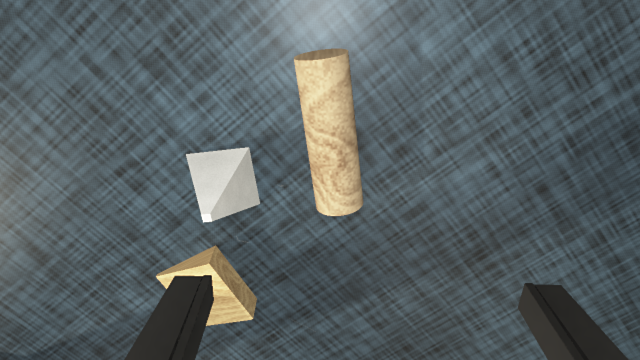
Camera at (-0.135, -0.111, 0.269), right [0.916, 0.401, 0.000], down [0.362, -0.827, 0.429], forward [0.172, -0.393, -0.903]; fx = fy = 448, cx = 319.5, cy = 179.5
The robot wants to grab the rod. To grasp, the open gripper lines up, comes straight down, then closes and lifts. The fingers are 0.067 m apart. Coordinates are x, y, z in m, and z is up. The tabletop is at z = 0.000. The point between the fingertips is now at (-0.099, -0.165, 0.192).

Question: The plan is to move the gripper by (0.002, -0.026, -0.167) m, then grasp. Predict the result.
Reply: It slips out of the fingers as they lift.

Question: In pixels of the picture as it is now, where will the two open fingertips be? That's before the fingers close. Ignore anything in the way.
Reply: (264, 133) and (380, 137)

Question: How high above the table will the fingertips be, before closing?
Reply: 0.025 m
